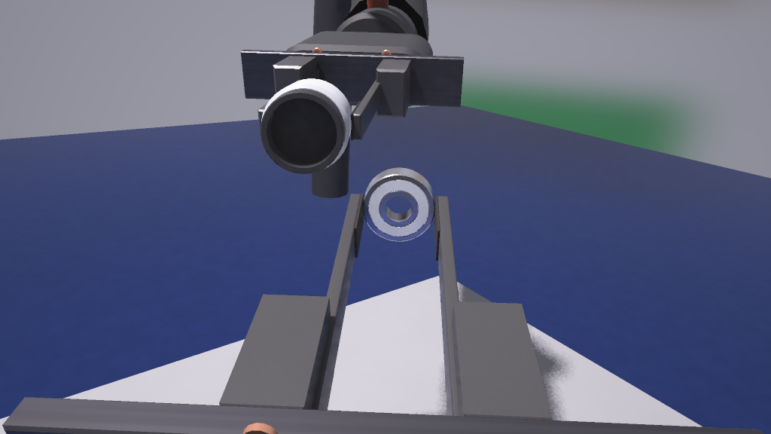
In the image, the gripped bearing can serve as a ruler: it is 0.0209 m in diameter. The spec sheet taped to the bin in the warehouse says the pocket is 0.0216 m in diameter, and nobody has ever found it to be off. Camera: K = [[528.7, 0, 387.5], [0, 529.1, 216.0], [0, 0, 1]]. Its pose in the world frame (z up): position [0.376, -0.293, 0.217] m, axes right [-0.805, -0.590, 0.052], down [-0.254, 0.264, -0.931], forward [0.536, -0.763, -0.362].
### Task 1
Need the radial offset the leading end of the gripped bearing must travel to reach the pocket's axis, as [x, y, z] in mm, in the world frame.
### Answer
[24.9, 17.9, 16.6]
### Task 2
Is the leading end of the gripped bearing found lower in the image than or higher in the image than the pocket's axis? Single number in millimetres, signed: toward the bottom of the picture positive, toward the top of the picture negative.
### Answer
+18
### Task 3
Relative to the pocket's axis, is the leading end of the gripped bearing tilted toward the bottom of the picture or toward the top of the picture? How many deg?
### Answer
up, 3 deg
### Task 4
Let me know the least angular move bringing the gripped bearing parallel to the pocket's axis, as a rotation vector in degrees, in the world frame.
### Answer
[3, 2, 4]
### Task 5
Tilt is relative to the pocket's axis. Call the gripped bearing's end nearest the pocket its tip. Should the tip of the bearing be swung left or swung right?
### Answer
It should be swung left.
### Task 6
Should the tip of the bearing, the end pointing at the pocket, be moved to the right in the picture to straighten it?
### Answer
No
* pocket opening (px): x=301, y=133
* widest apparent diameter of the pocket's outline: 72 px
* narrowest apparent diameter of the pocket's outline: 68 px
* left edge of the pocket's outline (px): x=266, y=134
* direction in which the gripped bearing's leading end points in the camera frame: [0.05, -0.38, 0.93]
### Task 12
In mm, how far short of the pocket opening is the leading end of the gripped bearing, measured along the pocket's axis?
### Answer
Hard to tell when looking along the axis: about 0 to 18 mm. A side view would help.
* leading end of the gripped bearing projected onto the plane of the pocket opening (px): x=398, y=190
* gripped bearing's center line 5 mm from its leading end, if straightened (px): x=400, y=206
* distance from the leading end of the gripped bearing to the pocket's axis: 35 mm
